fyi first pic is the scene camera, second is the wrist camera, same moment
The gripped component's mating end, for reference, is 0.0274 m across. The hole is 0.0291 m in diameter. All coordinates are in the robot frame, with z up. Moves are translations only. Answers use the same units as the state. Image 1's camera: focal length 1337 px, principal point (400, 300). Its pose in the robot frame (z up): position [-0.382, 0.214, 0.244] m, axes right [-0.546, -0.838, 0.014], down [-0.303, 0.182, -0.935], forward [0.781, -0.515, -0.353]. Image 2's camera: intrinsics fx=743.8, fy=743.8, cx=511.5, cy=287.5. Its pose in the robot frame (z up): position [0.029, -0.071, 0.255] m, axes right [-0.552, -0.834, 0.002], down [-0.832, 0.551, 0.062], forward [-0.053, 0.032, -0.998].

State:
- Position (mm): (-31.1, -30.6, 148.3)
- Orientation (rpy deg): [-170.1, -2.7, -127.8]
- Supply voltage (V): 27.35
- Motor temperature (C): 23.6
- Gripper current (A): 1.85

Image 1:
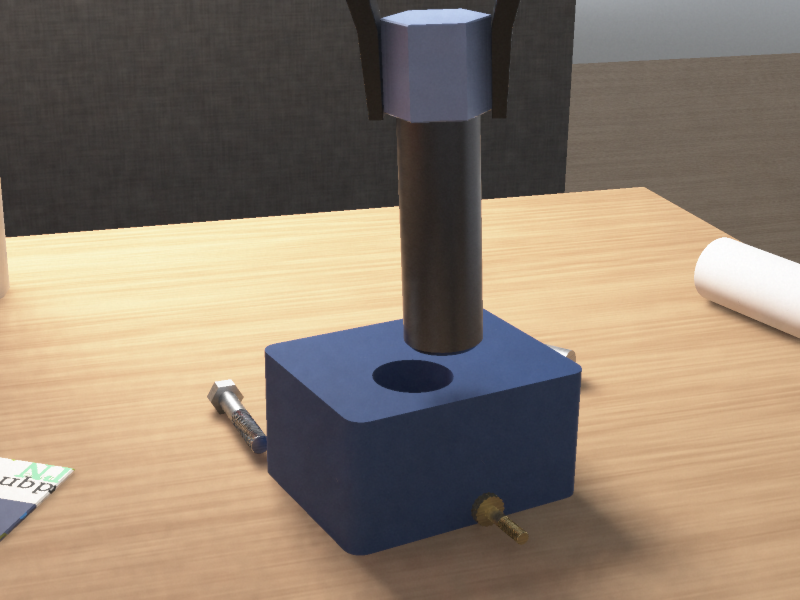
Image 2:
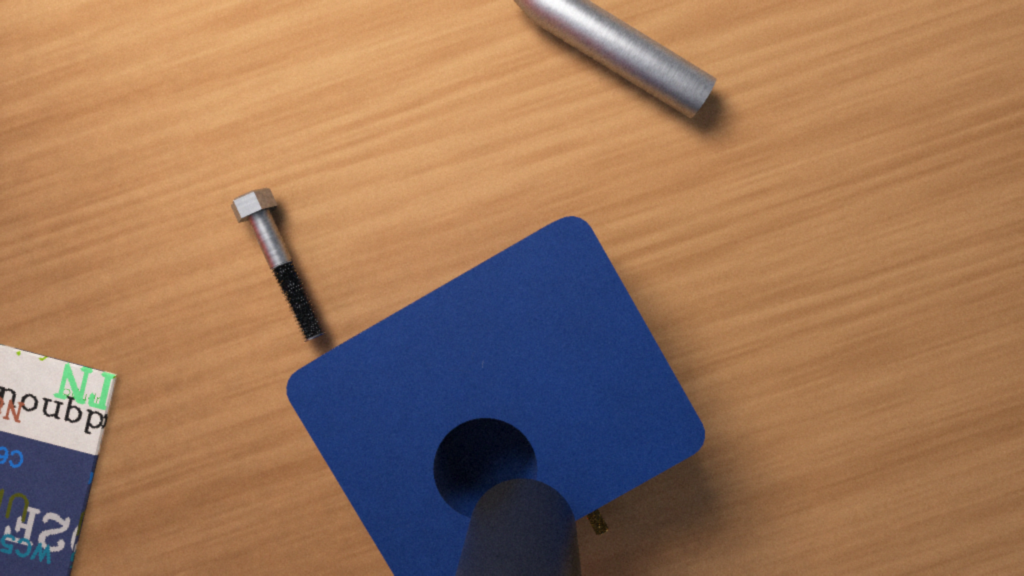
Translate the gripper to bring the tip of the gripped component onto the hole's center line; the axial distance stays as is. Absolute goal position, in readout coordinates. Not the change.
(-17.0, -27.6, 148.3)

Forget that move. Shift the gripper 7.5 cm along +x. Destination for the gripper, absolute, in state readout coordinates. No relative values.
(43.9, -30.6, 148.3)

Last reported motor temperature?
23.6 C
